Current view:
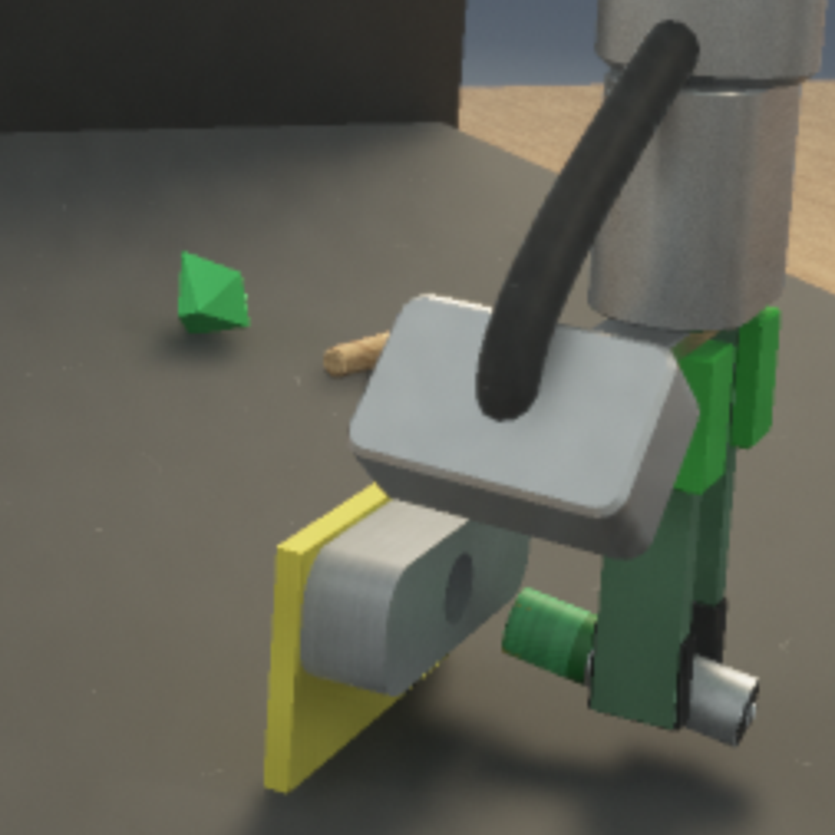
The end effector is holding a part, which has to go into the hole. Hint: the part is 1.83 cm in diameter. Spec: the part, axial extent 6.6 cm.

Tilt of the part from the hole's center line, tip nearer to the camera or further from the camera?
Nearer

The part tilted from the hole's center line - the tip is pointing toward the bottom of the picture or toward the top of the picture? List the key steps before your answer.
Tip at (514, 619)
50 mm back along its center line: (692, 691)
If it were straight, that would be at (695, 663)
The difference has a component of 28.4 px toward the bottom of the picture
At about 3.98 px/mm, that's 28.4 / 3.98 = 7.1 mm
Its rear end leans asin(7.1 / 50) = 8° that way, so its tip points toward the top of the picture
So: Up
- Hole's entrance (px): (458, 588)
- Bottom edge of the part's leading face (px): (502, 652)
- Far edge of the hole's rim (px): (470, 591)
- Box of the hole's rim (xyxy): [444, 552, 473, 625]
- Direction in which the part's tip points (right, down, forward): [-0.88, -0.28, 0.39]
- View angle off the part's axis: 77°
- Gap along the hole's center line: 7.3 mm
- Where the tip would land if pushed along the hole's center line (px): (489, 613)
